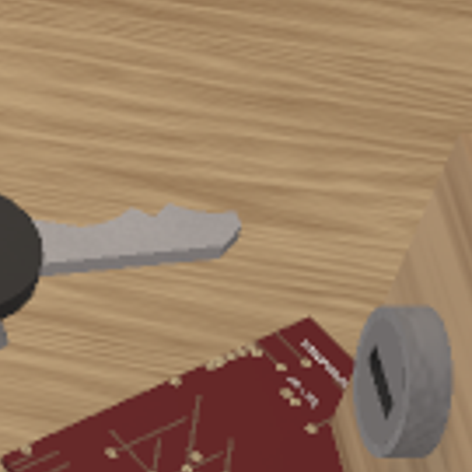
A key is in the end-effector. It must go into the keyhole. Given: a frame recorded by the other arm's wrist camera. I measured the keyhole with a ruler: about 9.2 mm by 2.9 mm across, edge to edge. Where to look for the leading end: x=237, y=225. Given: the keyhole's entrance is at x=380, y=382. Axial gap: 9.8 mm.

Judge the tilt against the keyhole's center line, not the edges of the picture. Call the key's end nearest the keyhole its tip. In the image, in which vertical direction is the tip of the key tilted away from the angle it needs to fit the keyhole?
Up
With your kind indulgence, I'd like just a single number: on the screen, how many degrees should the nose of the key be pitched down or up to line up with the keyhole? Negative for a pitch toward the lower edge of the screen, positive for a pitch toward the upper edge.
-5°
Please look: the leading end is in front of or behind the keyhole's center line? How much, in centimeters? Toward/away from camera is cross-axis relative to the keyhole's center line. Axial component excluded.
2.2 cm behind
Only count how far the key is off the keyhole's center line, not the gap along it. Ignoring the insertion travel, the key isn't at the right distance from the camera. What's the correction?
Bring it closer to the camera.
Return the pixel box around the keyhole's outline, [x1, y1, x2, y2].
[368, 343, 393, 421]
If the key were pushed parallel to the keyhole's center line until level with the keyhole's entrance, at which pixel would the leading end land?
x=318, y=224
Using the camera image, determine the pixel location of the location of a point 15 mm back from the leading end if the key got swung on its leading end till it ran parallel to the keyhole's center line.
x=113, y=227
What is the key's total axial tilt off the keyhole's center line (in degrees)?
5
